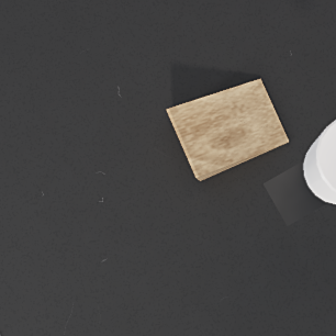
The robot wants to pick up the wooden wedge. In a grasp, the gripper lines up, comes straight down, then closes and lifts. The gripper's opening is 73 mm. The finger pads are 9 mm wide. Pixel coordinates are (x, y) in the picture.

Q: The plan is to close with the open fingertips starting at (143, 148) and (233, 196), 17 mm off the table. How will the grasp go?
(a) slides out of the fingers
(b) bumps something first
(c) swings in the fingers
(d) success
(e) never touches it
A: a
